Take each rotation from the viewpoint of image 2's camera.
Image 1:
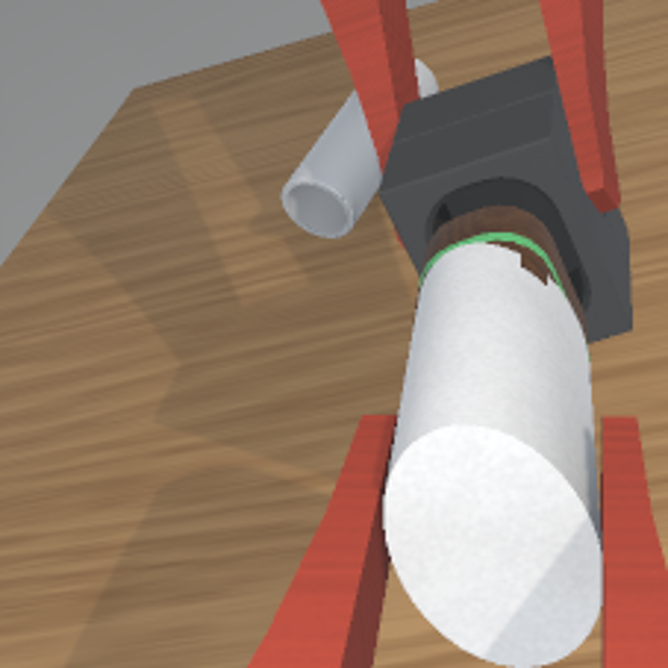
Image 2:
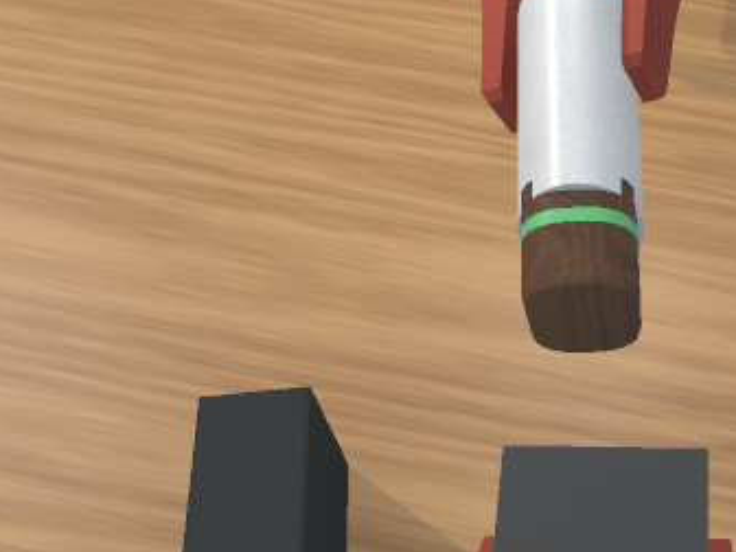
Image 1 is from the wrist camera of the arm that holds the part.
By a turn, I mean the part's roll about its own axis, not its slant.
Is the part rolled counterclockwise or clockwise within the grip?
Clockwise
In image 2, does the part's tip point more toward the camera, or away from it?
Toward
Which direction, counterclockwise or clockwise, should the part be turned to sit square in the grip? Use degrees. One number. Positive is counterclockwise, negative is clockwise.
21
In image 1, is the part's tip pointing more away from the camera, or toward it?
Away
